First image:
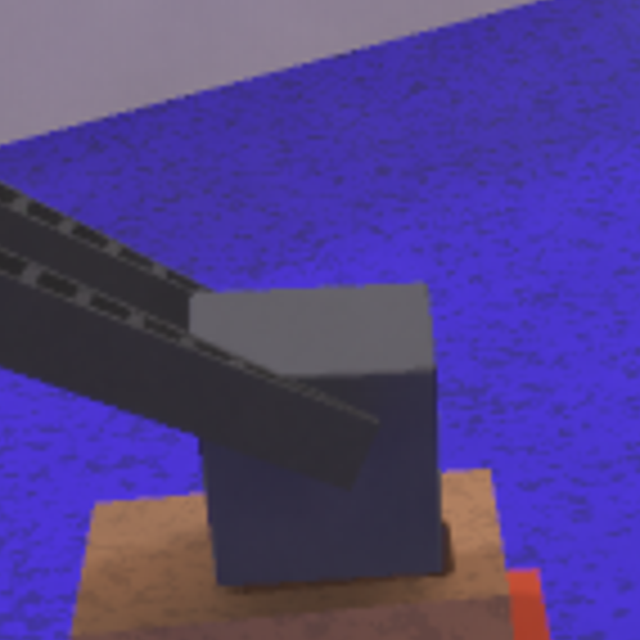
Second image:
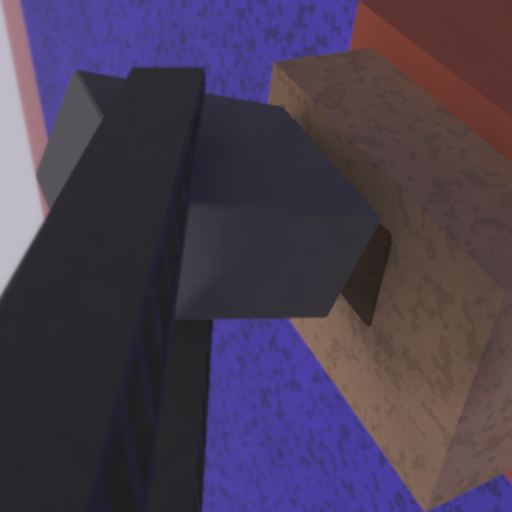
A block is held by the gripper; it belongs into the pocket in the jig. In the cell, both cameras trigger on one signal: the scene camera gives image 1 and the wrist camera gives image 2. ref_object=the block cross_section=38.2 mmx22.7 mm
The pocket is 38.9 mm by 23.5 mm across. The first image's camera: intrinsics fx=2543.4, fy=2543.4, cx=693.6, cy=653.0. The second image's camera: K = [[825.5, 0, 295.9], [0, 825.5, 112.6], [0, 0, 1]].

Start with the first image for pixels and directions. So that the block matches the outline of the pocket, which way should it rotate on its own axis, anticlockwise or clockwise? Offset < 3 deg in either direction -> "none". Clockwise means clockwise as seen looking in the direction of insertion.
none

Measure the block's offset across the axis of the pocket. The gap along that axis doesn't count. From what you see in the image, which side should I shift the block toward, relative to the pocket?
The right

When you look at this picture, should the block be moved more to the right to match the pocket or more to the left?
right

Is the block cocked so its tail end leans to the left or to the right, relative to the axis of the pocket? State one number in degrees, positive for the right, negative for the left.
1

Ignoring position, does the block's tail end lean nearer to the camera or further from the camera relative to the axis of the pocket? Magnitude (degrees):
Nearer, 19 deg

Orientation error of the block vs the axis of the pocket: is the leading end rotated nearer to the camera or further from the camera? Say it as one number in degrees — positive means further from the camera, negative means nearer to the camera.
19

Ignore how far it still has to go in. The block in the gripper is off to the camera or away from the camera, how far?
To the camera, 7 mm.

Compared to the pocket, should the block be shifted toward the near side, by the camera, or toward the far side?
Toward the far side, 7 mm.
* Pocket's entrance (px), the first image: (340, 556)
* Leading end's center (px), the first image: (328, 535)
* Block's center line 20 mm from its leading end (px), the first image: (321, 446)
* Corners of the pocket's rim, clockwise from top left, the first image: (230, 539), (449, 519), (455, 574), (226, 595)
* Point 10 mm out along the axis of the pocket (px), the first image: (335, 504)
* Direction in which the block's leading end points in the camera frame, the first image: [-0.04, 0.70, 0.71]
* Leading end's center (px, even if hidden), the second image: (303, 205)
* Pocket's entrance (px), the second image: (326, 221)
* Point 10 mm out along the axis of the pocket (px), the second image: (283, 232)
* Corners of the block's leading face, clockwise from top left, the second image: (282, 107), (380, 219), (326, 317), (241, 195)
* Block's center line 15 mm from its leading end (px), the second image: (238, 199)
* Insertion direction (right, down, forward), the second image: [0.86, -0.16, 0.48]
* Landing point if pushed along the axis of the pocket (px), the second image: (335, 197)
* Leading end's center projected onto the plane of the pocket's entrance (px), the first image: (333, 574)

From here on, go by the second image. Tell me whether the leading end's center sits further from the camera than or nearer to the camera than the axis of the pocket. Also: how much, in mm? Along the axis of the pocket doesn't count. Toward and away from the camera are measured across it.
Nearer, 6 mm

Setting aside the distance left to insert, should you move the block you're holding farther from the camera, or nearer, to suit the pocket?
Farther
